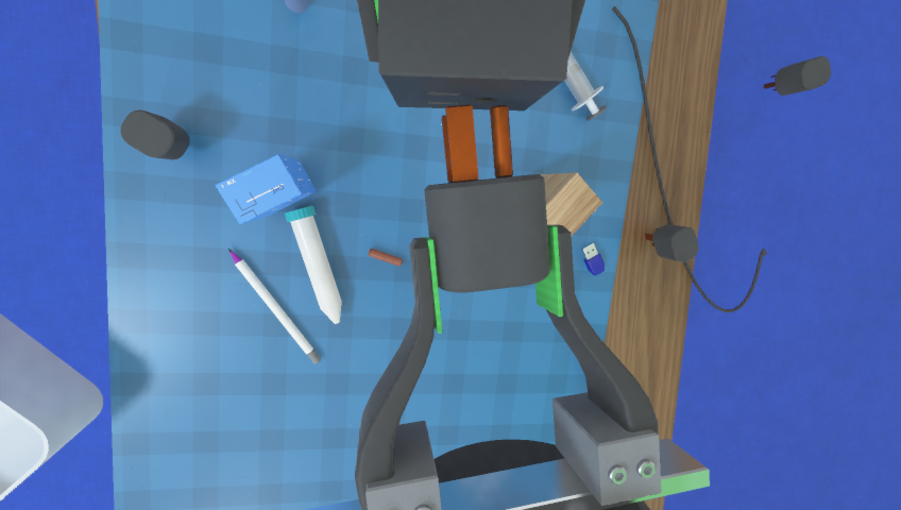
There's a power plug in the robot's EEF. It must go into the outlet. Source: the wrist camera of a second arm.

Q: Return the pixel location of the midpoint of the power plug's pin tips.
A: (475, 108)
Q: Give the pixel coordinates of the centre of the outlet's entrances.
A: (462, 99)
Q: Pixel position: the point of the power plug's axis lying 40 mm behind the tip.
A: (489, 263)
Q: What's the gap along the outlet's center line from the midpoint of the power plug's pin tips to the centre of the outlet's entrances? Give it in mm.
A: 3.0 mm
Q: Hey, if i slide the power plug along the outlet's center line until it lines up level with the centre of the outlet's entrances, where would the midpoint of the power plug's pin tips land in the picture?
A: (476, 96)
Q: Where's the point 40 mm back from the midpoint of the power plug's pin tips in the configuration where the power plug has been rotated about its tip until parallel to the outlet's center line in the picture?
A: (470, 264)
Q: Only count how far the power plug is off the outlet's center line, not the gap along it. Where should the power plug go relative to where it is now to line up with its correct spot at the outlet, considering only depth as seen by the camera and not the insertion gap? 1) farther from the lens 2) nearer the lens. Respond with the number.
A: 1
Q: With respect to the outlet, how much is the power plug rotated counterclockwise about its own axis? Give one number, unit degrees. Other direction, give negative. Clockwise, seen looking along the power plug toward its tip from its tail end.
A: -4
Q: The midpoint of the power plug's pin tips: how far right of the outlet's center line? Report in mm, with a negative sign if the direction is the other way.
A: +3.4
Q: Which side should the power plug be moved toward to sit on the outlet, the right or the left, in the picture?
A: left
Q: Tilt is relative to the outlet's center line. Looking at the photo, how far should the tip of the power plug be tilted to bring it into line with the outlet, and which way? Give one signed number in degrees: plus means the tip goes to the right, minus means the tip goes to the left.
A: 7°
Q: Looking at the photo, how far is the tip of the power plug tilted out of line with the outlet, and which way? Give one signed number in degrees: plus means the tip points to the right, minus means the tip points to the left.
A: -7°
